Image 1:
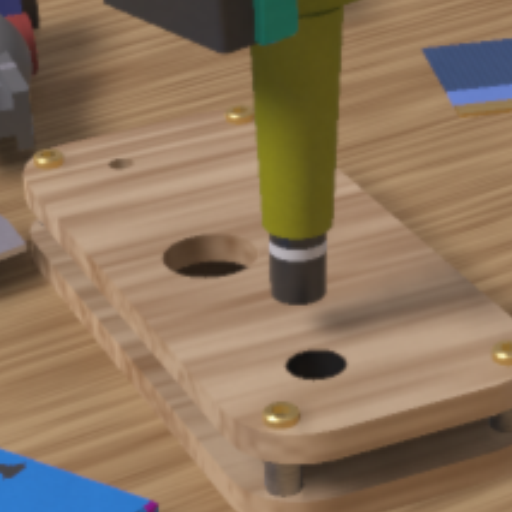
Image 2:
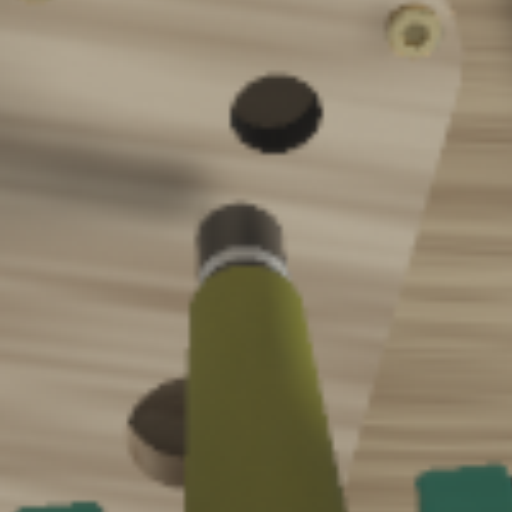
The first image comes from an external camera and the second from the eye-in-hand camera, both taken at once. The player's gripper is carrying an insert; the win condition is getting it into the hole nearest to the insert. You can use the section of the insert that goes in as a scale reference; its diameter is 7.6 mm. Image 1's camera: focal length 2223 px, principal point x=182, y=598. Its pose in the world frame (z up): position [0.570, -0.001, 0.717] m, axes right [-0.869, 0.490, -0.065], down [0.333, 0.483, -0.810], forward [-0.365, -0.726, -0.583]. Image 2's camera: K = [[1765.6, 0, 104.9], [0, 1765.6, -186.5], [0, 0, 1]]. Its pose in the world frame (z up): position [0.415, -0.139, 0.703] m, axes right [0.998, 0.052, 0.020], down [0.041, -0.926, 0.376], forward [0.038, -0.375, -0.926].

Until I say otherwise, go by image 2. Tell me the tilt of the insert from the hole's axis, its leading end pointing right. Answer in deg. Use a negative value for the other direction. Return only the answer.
2
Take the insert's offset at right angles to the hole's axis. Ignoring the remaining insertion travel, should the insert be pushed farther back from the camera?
No.
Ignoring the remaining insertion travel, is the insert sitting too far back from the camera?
Yes.
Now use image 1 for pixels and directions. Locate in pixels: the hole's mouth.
x=316, y=364
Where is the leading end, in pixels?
x=298, y=293
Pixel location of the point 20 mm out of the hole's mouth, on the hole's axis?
x=311, y=227
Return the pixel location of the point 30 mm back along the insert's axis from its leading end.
x=296, y=79
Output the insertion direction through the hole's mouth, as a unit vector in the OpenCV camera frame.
[0.07, 0.81, 0.58]
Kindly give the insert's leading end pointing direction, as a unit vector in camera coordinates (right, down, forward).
[0.04, 0.82, 0.57]
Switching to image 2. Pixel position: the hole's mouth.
x=276, y=114
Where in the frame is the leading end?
x=239, y=237
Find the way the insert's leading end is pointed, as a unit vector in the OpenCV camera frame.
[0.01, -0.38, 0.93]
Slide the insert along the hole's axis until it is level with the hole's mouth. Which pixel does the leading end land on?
x=233, y=199
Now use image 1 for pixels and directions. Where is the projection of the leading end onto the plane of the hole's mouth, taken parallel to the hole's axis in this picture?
x=299, y=331
